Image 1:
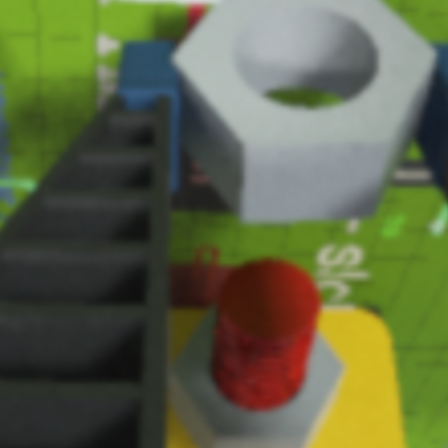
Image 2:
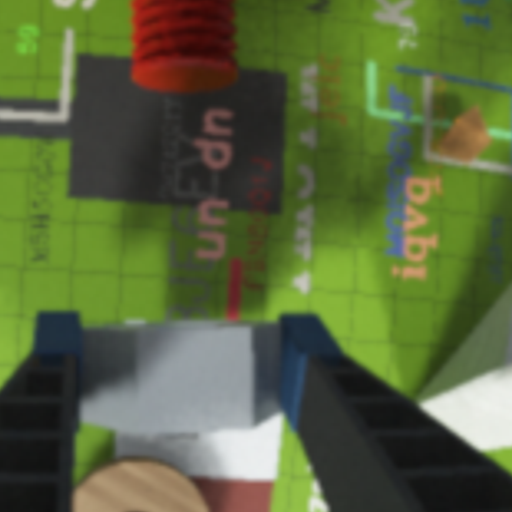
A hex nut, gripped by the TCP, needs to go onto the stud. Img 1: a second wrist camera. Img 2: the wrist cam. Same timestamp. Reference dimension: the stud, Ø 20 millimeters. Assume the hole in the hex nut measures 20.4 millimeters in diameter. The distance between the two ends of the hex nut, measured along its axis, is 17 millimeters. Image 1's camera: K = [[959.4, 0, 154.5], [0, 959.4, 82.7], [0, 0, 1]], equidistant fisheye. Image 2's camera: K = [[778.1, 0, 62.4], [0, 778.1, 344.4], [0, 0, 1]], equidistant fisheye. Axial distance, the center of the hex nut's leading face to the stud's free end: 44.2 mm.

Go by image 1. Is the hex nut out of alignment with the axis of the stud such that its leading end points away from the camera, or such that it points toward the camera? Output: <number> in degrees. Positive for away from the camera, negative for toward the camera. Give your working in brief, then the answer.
If it were straight, the hex nut would be seen about 43° from end-on
It's seen about 41° from end-on
Its tail end leans 43 - 41 = 2° toward the camera, so its leading end points away from the camera
So: 2
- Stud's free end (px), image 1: (270, 297)
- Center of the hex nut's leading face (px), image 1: (298, 135)
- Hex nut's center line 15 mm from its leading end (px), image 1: (305, 64)
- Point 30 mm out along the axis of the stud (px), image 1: (285, 197)
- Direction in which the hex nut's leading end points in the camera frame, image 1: [0.05, 0.69, 0.72]
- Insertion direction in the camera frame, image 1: [0.01, 0.71, 0.70]
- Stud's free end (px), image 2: (185, 79)
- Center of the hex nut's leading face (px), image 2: (181, 323)
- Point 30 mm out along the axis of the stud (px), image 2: (186, 243)
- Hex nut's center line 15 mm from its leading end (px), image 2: (183, 406)
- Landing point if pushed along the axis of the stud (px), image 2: (180, 80)
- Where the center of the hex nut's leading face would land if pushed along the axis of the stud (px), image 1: (273, 294)
